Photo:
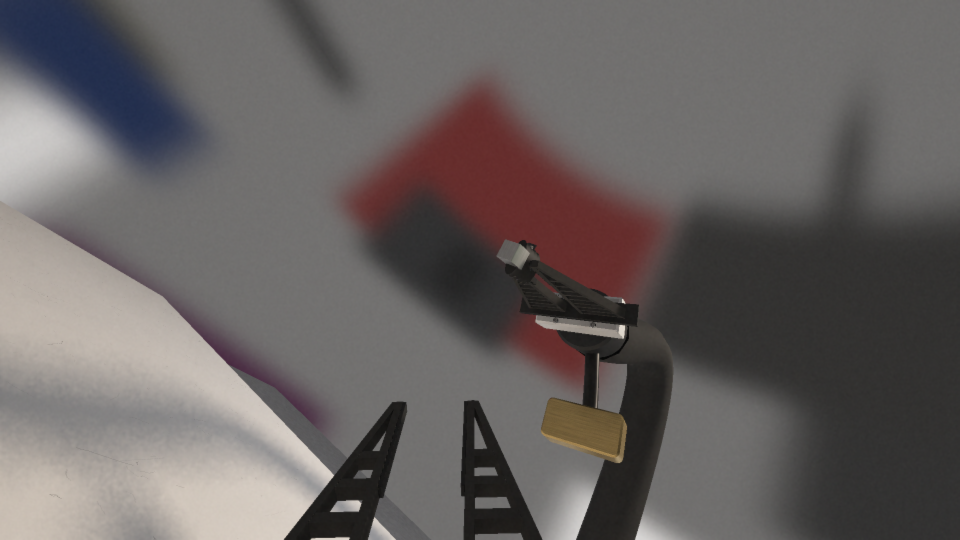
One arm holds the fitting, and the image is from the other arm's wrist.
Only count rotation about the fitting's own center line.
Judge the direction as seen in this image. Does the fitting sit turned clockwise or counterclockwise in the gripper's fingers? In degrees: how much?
Clockwise, 17°
